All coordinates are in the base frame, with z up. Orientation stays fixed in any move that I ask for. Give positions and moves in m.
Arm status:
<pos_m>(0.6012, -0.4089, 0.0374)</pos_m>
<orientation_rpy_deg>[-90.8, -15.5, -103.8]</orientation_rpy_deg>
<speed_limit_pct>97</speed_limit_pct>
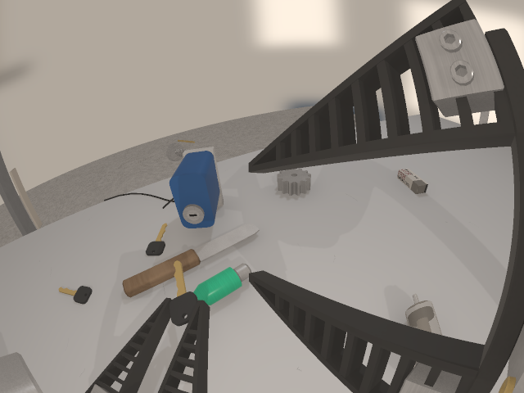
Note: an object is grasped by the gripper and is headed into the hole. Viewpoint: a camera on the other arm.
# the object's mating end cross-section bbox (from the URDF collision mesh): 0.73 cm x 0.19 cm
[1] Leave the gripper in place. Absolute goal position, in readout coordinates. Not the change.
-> (0.6012, -0.4089, 0.0374)
